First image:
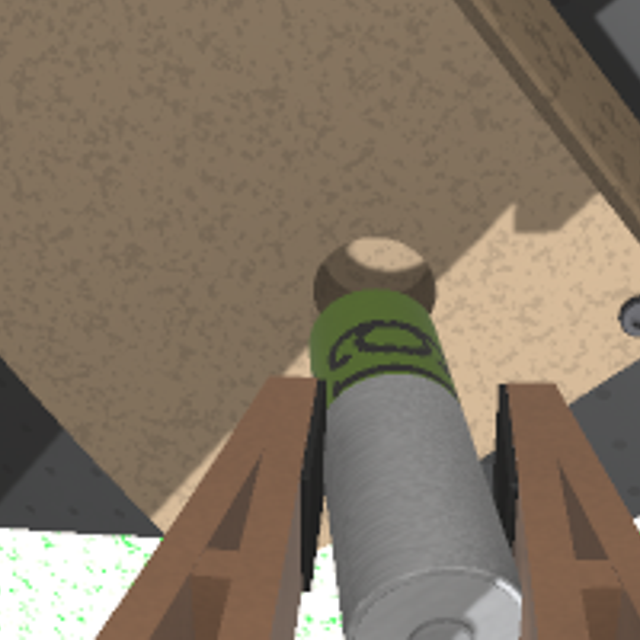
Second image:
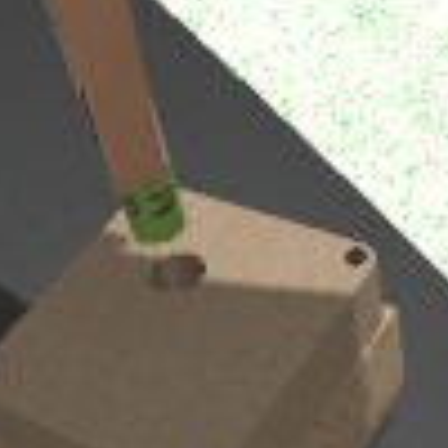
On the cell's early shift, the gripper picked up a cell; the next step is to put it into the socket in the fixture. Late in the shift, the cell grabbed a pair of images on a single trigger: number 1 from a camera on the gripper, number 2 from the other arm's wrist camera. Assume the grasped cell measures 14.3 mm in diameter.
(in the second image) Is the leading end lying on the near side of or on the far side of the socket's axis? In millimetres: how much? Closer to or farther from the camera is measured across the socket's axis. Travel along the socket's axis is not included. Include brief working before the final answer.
The second image: leading end at (159, 228), socket at (177, 272)
The first image: leading end at (372, 343), socket at (374, 292)
Let g be the gap along the axis, d the offset away from the second image's camera, and s the offset to the right in the second image
s ≈ -1.3 mm
In the second image it looks 11.8 mm out along the axis: 0.74 g + 0.68 d = 11.8
In the first image it looks 0.0 mm across the axis (right is positive): 1.0 d - 0.09 s = 0.0
Solving: g = 16.1 mm, d = -0.1 mm
So: Near side, 0.1 mm
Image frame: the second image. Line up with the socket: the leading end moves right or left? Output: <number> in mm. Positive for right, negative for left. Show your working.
Leading end at (159, 228), socket at (177, 272)
Gap along the axis ≈ 16.2 mm
Pushed straight in, it lands at (172, 273)
Its miss has a component of 5.0 px left
Scale that way ≈ 3.79 px/mm
Offset = 5.0 / 3.79 = 1.3 mm
So: 1.3
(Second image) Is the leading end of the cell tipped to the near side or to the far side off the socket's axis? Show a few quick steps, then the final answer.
If it were straight, the cell would be seen about 50° from end-on
It's seen about 56° from end-on
Its tail end leans 56 - 50 = 6° to the far side, so its leading end points to the near side
So: Near side
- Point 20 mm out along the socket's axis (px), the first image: (371, 369)
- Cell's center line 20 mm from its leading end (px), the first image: (393, 437)
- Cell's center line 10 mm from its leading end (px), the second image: (150, 197)
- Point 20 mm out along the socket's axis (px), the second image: (161, 216)
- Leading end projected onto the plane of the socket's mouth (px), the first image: (375, 283)
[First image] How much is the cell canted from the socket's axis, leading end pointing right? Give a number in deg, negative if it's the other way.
-7
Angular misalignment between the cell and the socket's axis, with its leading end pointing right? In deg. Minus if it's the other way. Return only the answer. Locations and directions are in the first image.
-7
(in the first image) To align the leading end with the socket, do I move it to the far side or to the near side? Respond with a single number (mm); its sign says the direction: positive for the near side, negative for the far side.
-1.3
